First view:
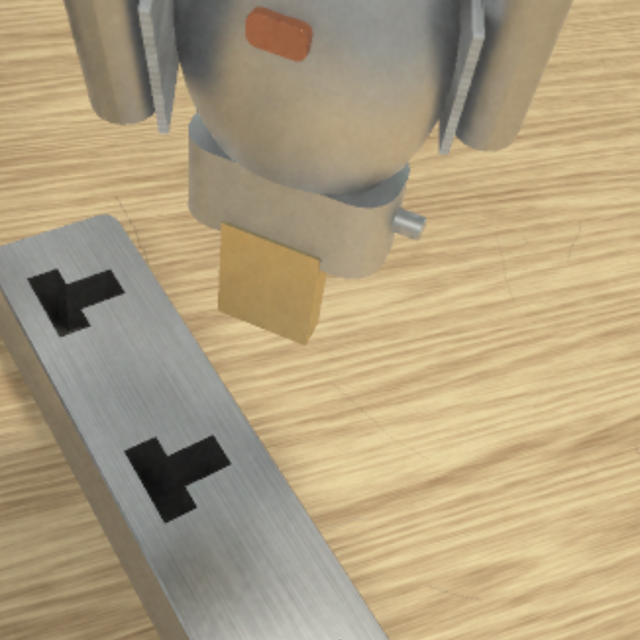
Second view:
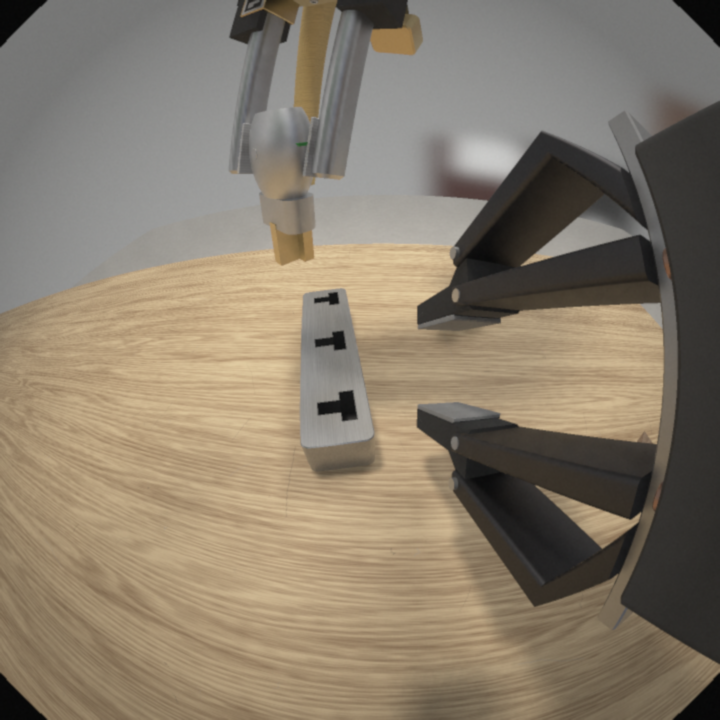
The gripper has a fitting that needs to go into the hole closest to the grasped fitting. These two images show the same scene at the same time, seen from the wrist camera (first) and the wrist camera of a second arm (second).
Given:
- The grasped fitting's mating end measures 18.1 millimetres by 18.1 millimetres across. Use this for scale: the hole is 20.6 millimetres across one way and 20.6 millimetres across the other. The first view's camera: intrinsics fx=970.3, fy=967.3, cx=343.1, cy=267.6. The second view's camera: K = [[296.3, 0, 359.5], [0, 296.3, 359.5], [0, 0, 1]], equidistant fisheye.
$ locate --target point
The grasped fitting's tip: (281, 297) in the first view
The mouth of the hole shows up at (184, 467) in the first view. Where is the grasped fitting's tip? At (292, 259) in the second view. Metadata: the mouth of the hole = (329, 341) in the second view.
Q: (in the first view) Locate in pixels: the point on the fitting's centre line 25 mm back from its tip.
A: (292, 206)

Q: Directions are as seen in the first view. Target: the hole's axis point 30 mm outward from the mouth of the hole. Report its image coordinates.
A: (195, 401)

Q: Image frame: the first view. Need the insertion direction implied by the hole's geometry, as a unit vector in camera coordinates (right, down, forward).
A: [-0.20, 0.62, 0.76]

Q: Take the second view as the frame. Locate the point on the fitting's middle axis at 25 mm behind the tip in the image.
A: (287, 217)

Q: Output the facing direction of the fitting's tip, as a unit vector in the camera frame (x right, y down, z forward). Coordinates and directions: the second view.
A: [-0.01, 0.69, 0.72]

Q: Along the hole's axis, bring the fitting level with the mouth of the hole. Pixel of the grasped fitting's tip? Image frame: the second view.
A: (308, 342)

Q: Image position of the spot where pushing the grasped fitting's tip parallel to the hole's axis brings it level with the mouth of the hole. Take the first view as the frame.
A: (242, 448)

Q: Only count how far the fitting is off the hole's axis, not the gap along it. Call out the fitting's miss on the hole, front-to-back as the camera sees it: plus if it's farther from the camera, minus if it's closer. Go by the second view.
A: +3.2 mm

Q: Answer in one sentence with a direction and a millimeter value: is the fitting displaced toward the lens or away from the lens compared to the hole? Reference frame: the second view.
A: It is displaced 3.2 mm away from the lens.

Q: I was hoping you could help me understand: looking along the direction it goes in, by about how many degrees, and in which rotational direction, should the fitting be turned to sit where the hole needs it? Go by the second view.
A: 34° clockwise

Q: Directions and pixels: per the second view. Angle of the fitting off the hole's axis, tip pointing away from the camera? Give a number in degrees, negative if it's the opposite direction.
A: 4

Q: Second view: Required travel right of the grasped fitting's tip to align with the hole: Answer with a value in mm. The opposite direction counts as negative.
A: 14.4

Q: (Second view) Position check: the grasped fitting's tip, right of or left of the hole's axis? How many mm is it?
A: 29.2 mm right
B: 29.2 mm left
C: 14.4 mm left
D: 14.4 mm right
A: C

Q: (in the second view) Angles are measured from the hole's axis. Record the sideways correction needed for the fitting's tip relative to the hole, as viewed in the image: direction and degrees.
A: Right, 2°

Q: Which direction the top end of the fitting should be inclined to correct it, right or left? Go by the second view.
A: It should be inclined to the left.
